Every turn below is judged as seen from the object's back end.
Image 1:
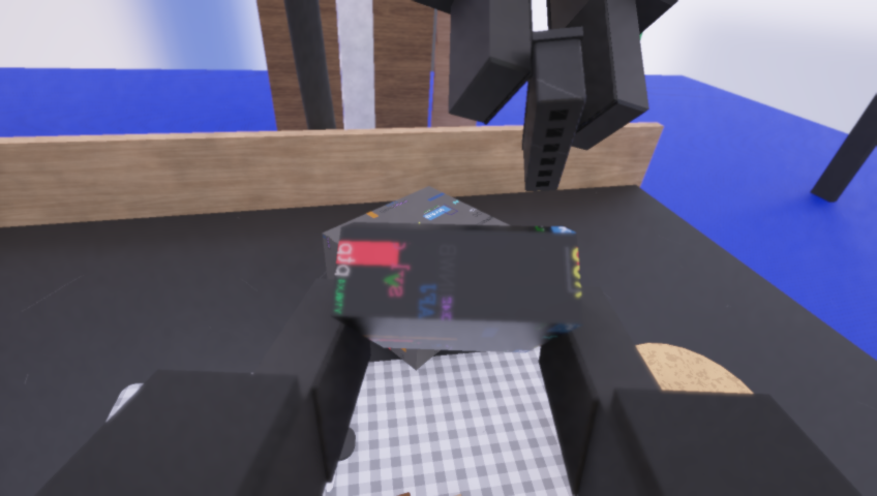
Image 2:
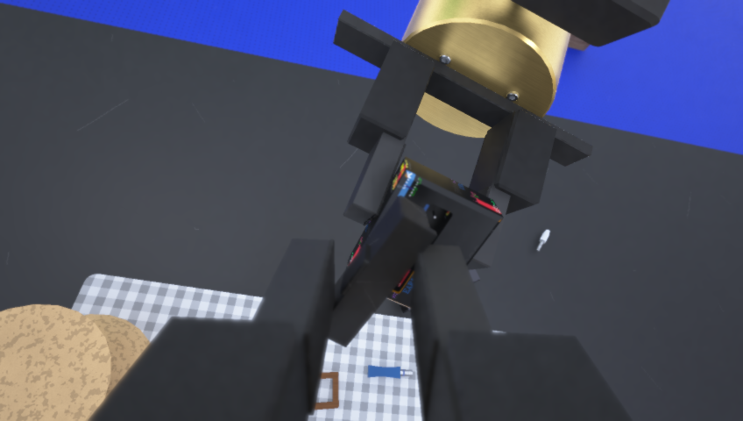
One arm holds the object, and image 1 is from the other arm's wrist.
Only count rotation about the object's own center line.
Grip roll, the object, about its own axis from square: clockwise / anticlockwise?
clockwise
